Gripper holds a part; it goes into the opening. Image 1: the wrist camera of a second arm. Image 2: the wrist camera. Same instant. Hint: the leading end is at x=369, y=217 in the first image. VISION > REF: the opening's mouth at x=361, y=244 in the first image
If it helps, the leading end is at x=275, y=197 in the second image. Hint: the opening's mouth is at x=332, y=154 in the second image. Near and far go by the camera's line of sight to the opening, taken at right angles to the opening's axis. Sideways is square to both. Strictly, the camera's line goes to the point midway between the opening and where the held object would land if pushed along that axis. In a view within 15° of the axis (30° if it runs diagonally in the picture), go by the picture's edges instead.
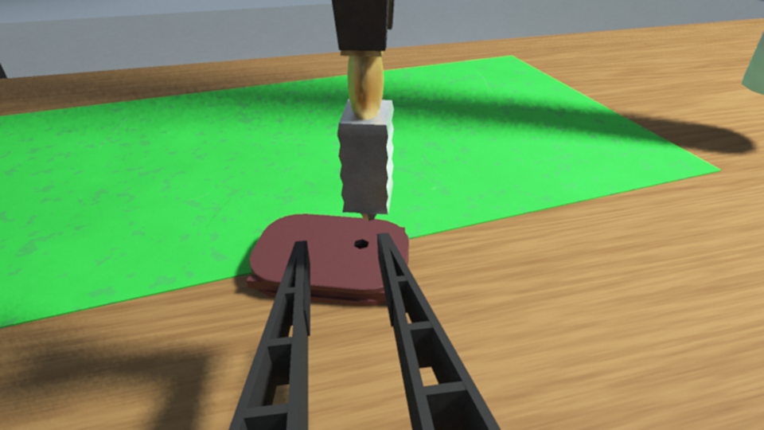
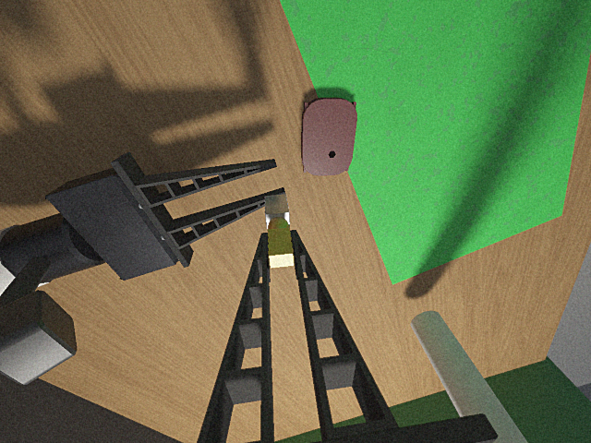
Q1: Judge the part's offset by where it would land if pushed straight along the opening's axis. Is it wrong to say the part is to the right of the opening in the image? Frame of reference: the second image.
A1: Yes
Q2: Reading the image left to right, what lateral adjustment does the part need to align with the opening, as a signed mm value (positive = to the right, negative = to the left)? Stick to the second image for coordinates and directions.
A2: +65 mm
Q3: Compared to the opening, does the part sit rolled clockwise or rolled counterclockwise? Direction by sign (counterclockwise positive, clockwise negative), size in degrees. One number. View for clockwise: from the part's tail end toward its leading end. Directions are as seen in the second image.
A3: 2
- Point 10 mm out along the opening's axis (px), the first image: x=360, y=228
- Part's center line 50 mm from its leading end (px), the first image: x=365, y=62
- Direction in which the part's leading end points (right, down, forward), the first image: [0.01, 0.81, 0.58]
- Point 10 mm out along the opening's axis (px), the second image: x=334, y=157
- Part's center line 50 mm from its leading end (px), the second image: x=278, y=231
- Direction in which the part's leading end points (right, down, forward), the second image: [-0.12, -0.54, 0.83]
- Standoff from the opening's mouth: 64 mm
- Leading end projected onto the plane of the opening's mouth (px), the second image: x=273, y=170
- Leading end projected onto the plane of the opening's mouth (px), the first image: x=372, y=346
